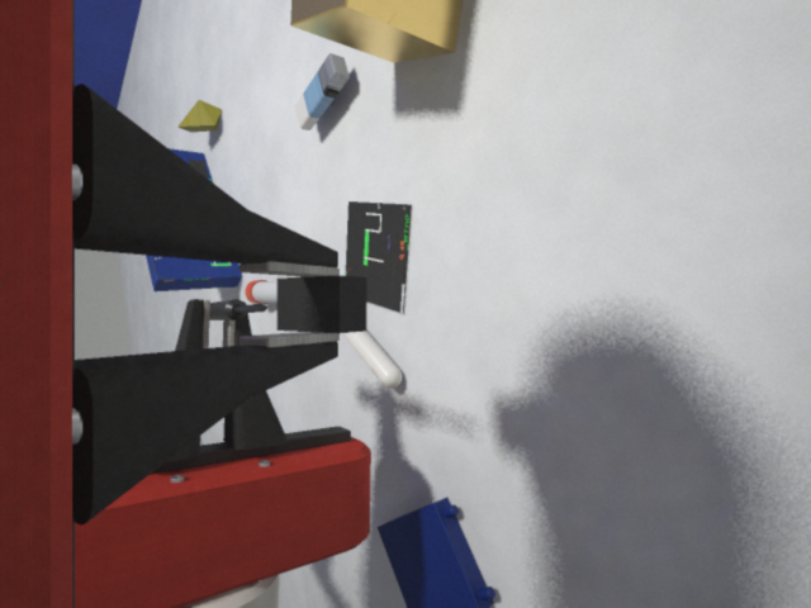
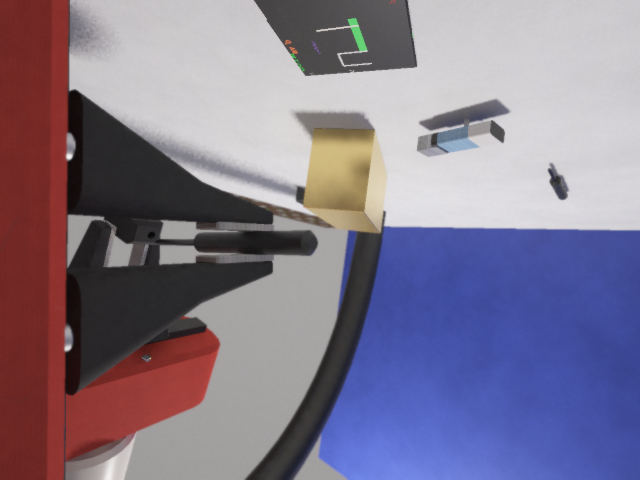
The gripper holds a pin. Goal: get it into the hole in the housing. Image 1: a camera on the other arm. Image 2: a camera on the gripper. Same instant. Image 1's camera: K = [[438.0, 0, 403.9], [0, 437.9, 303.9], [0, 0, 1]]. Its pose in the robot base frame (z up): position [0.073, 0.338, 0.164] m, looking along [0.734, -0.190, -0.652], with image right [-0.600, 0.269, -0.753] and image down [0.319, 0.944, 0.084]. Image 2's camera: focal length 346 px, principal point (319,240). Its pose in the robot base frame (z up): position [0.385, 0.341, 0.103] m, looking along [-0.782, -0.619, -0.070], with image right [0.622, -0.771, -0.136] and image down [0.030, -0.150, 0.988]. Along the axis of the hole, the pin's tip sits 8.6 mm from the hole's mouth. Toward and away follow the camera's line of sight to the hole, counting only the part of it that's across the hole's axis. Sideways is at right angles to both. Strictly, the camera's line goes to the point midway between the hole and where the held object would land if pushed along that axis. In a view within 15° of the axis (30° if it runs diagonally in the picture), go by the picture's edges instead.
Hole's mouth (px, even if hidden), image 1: (286,298)
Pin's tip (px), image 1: (267,307)
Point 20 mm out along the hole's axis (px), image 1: (246,298)
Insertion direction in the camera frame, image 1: [0.84, 0.00, -0.54]
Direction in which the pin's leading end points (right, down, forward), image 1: [0.59, -0.03, -0.80]
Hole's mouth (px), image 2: (151,235)
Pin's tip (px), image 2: (154,242)
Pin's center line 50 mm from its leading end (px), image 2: (224,242)
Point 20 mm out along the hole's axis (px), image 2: (173,250)
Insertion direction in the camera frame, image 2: [-0.77, -0.36, 0.52]
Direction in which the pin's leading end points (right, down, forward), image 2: [-0.82, 0.00, 0.57]
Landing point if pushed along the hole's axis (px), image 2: (145,235)
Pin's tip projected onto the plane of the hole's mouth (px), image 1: (285,307)
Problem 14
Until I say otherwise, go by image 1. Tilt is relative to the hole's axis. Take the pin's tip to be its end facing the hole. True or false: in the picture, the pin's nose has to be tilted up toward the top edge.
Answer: False
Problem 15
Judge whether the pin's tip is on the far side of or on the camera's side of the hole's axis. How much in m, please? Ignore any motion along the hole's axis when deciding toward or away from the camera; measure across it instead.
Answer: Camera's side, 0.0006 m
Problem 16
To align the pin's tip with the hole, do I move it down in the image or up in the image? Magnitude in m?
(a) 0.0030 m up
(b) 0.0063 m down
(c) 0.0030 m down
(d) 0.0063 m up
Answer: a
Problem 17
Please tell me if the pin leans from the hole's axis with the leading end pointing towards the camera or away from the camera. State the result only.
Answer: Towards
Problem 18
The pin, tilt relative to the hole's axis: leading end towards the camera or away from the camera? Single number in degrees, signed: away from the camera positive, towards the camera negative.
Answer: -21.0
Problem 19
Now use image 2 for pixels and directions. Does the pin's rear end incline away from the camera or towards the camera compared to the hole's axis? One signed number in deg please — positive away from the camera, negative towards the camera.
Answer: -11.9
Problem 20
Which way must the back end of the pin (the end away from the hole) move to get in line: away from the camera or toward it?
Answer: Away from the camera
